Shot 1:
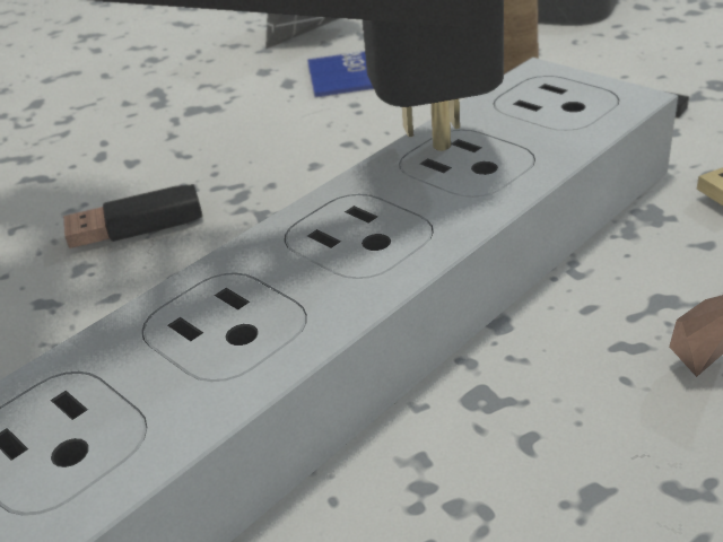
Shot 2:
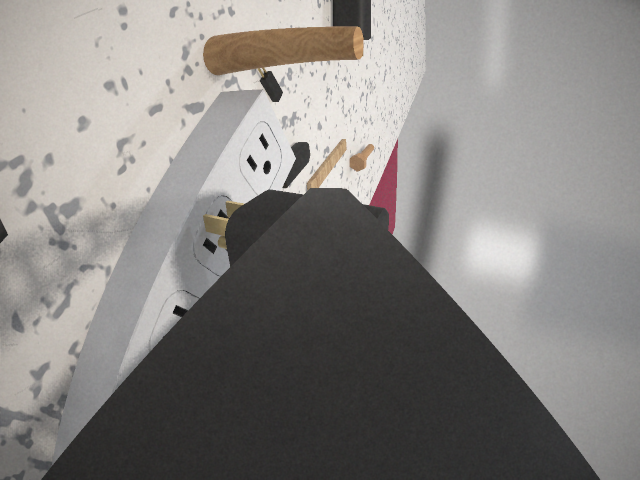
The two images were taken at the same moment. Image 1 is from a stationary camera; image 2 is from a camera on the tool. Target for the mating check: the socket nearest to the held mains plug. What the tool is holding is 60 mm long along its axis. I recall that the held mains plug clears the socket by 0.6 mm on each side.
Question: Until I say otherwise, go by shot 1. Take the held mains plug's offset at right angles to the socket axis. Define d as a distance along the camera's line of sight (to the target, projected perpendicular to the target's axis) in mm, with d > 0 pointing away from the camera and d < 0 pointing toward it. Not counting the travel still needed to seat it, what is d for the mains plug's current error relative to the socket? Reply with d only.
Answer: 6.4
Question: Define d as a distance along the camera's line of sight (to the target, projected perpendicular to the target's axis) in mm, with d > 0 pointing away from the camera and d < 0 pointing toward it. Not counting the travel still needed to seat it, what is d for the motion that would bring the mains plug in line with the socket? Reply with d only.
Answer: -6.4
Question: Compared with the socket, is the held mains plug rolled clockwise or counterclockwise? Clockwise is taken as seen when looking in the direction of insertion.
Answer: Clockwise
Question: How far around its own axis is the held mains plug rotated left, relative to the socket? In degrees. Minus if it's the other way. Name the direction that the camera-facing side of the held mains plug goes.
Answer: 36
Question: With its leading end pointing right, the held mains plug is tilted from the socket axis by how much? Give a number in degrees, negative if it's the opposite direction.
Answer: 0
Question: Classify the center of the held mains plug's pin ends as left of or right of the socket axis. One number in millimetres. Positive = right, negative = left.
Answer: -7.6
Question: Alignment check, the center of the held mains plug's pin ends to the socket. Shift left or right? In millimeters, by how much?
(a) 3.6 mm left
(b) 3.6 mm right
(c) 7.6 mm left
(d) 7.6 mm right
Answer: d
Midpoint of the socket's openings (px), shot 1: [466, 161]
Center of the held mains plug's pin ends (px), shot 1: [436, 137]
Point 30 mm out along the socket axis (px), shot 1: [463, 52]
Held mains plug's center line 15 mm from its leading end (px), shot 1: [433, 84]
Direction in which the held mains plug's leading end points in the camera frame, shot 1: [0.09, 0.80, 0.59]
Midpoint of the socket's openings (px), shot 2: [223, 237]
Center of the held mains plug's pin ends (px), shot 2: [218, 227]
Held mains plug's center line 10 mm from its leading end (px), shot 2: [239, 232]
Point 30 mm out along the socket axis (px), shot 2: [286, 253]
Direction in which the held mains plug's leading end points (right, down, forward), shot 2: [-0.91, -0.20, 0.35]
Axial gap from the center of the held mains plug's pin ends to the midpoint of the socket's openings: 4.0 mm
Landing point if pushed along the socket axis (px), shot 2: [210, 225]
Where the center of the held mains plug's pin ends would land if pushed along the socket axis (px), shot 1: [436, 150]
